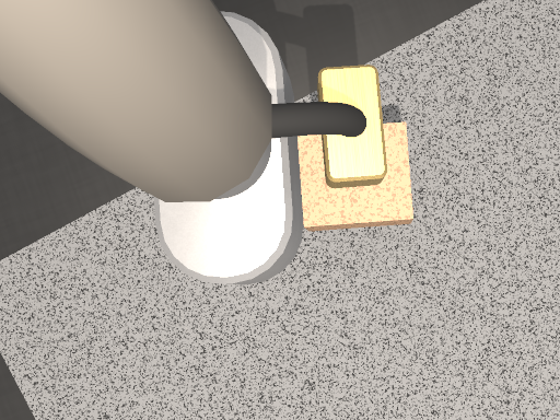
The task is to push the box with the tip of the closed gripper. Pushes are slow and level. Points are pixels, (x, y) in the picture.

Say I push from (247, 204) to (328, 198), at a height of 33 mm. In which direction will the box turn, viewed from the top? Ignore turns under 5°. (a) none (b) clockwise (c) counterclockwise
c
